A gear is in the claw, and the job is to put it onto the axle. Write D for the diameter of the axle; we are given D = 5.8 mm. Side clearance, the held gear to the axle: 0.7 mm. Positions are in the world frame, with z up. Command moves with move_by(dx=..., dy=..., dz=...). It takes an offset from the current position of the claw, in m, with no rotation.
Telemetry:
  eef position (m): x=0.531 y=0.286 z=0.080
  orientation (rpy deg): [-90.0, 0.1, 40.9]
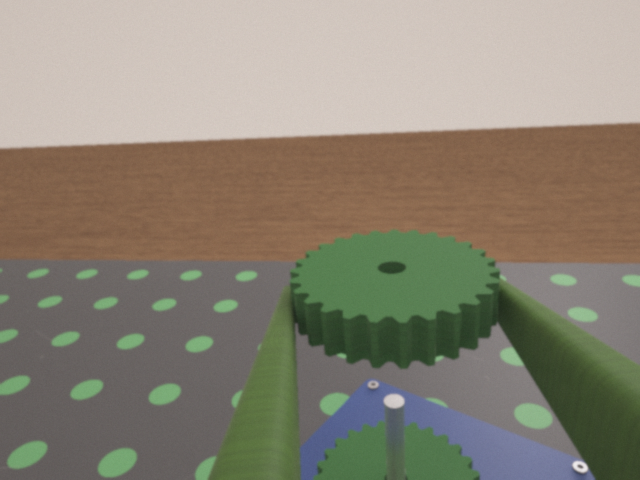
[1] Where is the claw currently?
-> x=0.531 y=0.286 z=0.080
